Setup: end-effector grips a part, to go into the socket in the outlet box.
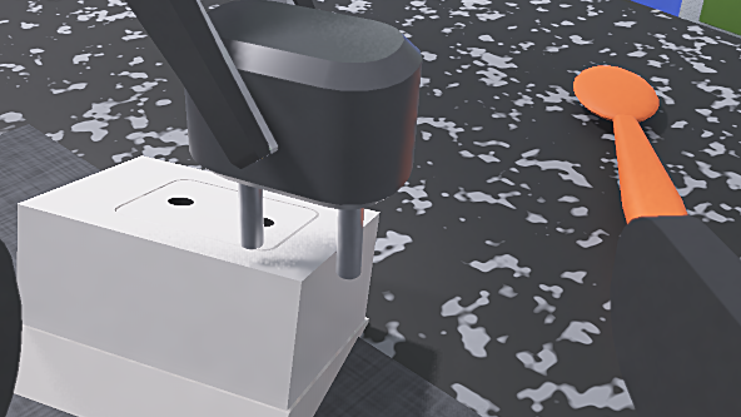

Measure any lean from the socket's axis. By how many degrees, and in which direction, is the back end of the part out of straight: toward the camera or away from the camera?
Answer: 15°, toward the camera
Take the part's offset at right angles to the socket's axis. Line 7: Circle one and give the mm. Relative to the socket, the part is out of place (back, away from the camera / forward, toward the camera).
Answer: Forward, toward the camera, 29 mm
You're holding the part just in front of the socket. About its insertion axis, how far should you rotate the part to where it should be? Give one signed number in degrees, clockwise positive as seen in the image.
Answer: -2°
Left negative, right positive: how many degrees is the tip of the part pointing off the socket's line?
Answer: 6°
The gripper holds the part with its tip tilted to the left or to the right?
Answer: The tip is tilted to the right.
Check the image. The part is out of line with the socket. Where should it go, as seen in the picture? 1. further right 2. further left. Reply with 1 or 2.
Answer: 2
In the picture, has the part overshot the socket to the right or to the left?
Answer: It has overshot to the right.
